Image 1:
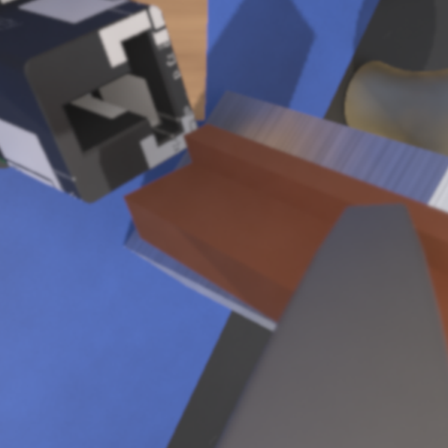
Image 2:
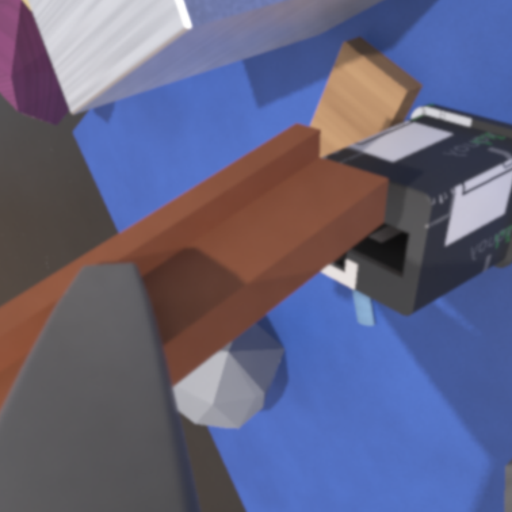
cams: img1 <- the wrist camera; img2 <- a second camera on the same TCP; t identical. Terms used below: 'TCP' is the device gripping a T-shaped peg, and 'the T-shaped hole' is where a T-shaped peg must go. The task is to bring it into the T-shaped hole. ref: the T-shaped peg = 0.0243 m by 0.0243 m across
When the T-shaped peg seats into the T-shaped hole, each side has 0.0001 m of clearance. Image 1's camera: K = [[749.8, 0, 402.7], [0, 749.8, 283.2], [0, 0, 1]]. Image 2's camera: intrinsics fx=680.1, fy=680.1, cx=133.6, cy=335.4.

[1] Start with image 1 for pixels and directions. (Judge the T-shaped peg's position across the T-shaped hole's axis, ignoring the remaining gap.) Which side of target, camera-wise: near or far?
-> Far.

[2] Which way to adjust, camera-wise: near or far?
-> Near.

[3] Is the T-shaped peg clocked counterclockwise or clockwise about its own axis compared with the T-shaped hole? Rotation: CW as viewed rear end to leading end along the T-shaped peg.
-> clockwise

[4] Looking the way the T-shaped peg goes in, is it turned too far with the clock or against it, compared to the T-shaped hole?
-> With it

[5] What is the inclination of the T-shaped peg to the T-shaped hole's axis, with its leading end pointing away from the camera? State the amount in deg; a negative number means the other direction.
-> 9

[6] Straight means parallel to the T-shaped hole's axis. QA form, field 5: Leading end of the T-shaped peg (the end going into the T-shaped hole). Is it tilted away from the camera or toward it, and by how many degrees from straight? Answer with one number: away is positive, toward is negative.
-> 9°
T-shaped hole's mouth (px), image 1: [122, 106]
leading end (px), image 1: [176, 192]
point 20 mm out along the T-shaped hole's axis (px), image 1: [180, 126]
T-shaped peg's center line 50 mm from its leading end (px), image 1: [311, 260]
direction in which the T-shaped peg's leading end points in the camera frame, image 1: [-0.70, -0.33, 0.64]
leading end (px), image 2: [342, 182]
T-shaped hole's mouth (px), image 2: [363, 236]
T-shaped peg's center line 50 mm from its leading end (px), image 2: [188, 292]
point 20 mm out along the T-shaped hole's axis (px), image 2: [306, 265]
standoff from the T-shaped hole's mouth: 10.8 mm
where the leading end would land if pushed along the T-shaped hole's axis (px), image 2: [374, 168]
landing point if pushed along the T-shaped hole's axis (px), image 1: [147, 179]

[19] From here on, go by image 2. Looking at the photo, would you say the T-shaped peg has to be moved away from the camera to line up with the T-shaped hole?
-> Yes

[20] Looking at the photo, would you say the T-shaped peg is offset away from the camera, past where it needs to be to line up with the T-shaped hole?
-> No

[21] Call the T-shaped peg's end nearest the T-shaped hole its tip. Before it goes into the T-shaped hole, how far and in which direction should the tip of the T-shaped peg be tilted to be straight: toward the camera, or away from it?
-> 2° toward the camera

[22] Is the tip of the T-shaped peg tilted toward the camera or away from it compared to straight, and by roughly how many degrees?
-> Away from the camera, 2°

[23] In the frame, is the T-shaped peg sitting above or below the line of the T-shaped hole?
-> Above

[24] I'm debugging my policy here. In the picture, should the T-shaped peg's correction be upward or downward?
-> Downward
